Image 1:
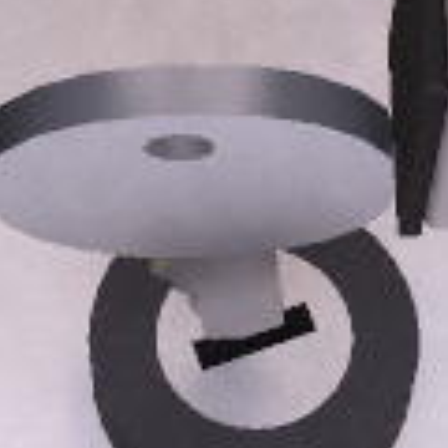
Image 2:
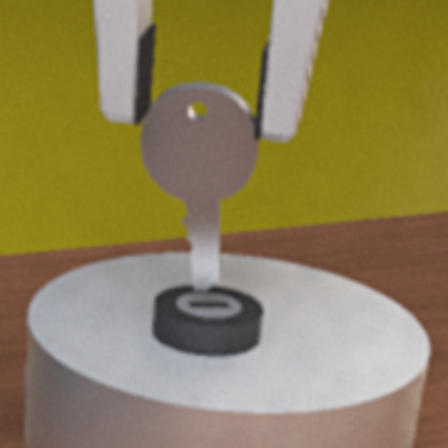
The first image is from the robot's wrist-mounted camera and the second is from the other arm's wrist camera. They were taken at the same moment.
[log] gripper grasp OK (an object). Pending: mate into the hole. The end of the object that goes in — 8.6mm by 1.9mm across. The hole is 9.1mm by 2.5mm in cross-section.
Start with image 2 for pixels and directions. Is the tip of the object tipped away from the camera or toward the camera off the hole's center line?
Away

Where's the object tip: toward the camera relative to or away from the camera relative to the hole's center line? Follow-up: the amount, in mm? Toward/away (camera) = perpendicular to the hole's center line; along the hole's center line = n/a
Toward, 0.4 mm

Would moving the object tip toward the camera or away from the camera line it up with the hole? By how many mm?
Away, 0.4 mm

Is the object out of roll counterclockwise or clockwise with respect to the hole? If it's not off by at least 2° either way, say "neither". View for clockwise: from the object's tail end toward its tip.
Clockwise

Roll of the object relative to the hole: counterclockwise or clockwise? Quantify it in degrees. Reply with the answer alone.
Clockwise, 20°

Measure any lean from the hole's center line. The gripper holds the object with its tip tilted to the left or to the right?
The tip is tilted to the right.

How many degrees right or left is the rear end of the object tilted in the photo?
5° left.

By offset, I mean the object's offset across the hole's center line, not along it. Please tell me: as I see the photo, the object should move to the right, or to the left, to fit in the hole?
To the right
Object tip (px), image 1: [226, 325]
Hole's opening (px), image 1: [254, 336]
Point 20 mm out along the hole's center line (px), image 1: [260, 223]
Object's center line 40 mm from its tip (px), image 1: [179, 125]
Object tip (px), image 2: [200, 288]
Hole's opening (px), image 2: [208, 304]
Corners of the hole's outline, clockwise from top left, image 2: [187, 302], [227, 302], [229, 307], [189, 307]
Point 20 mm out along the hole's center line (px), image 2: [217, 217]
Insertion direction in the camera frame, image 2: [-0.07, 0.84, 0.54]
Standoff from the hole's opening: 3.9 mm
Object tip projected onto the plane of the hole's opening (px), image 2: [199, 304]
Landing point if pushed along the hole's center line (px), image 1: [225, 345]

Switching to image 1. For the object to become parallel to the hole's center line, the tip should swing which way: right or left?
Left

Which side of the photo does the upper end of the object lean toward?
The left.
